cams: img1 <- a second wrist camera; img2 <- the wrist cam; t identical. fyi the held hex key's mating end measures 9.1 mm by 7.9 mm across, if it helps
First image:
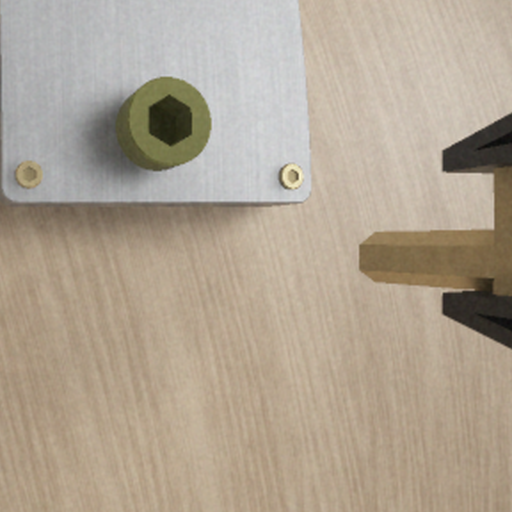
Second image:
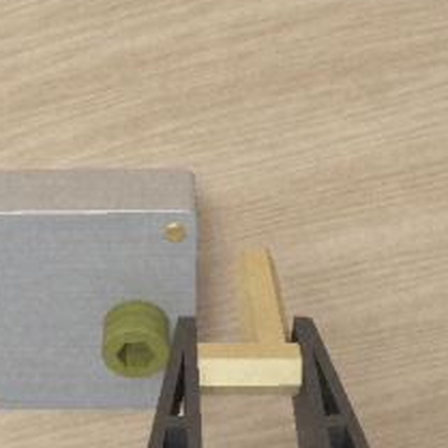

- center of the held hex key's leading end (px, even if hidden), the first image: (373, 256)
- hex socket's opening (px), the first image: (170, 120)
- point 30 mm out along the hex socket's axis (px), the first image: (223, 89)
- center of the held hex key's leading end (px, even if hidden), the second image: (253, 261)
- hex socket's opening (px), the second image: (135, 355)
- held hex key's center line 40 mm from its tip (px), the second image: (273, 379)
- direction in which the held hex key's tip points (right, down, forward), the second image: [0.00, -0.58, 0.82]
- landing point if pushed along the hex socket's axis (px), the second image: (248, 231)
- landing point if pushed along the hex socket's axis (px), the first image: (345, 255)

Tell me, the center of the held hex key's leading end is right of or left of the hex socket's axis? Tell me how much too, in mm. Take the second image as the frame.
right, 27.2 mm

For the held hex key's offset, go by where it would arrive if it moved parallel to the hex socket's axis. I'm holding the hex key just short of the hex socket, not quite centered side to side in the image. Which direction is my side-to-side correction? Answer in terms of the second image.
Leftward.

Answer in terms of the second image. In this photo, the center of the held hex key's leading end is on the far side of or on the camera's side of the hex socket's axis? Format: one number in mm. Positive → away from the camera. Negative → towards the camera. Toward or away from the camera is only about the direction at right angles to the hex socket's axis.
-35.7

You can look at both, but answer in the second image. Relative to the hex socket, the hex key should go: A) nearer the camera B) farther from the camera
B

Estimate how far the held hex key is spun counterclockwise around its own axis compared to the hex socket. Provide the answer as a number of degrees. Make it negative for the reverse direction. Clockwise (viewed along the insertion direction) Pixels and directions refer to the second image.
0

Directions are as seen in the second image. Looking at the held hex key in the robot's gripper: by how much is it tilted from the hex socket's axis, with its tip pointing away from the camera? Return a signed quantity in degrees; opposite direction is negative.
7

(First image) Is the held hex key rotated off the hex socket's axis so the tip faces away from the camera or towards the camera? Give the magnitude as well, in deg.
towards, 7°

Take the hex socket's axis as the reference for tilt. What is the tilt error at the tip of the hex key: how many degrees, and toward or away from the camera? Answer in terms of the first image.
7° toward the camera
